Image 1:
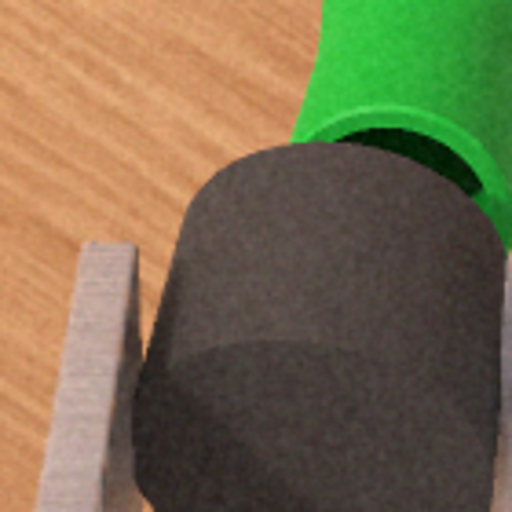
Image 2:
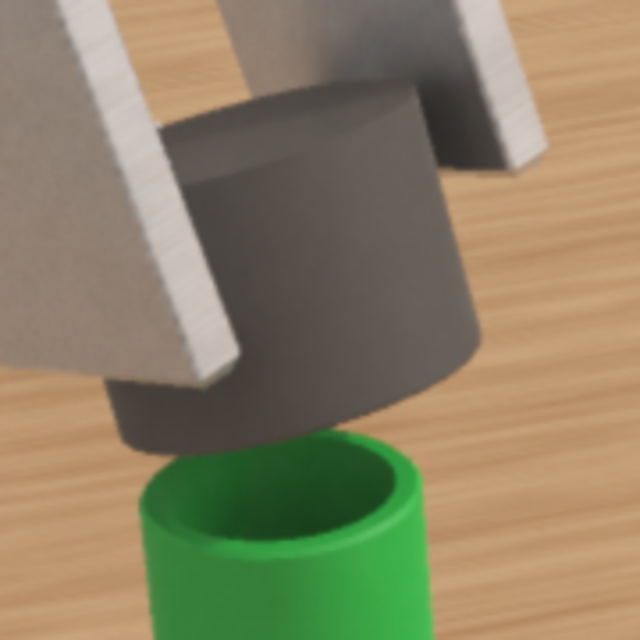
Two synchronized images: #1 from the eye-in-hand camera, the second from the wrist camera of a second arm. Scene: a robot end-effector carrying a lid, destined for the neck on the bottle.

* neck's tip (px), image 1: [392, 218]
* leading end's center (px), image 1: [343, 261]
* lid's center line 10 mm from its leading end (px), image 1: [321, 386]
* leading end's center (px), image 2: [301, 389]
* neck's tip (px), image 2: [280, 487]
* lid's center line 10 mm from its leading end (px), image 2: [256, 232]
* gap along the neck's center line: 5.4 mm
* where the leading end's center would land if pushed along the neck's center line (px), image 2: [308, 470]
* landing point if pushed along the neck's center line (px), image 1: [354, 217]
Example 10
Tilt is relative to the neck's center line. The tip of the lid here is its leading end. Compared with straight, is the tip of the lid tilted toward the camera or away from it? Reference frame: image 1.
The tip is tilted 15.2° toward the camera.
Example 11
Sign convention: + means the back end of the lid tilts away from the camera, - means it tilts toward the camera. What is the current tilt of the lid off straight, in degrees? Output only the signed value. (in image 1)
+15.2
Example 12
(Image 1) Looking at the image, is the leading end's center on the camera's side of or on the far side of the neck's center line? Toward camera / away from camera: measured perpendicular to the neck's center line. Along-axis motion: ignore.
far side
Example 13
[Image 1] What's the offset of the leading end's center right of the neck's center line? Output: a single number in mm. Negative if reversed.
-2.6
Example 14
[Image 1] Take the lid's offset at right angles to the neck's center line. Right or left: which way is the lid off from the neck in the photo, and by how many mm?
Left, 2.6 mm
